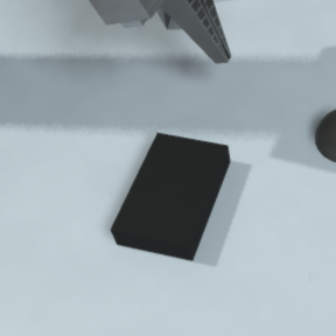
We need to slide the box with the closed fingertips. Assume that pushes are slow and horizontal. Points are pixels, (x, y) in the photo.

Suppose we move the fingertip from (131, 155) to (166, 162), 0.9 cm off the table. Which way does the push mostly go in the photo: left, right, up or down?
right

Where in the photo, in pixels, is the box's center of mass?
(174, 193)

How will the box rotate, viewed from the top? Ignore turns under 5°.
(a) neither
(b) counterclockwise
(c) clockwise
c
